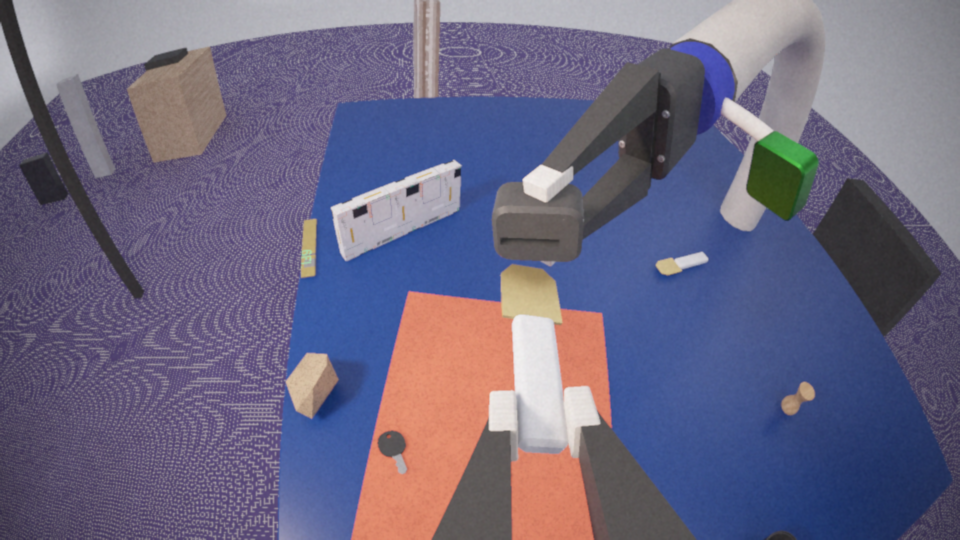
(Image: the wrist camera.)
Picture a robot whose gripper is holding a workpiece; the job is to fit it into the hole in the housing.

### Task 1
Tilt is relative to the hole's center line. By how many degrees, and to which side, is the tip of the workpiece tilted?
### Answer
8.0° to the left

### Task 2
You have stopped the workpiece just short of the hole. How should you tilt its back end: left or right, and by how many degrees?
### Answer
Left, 8.0°

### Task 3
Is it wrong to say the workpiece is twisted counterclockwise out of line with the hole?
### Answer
Yes

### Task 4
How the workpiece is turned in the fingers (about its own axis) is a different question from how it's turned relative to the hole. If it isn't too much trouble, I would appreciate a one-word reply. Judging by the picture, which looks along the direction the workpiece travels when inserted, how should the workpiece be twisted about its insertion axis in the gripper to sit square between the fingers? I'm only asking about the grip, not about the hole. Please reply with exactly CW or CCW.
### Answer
CCW

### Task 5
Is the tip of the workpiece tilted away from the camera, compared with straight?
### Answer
Yes

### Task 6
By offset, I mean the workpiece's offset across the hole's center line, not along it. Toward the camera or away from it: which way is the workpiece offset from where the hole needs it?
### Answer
Away

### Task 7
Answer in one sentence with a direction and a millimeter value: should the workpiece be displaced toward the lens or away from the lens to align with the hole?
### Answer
It should be displaced 4.9 mm toward the lens.
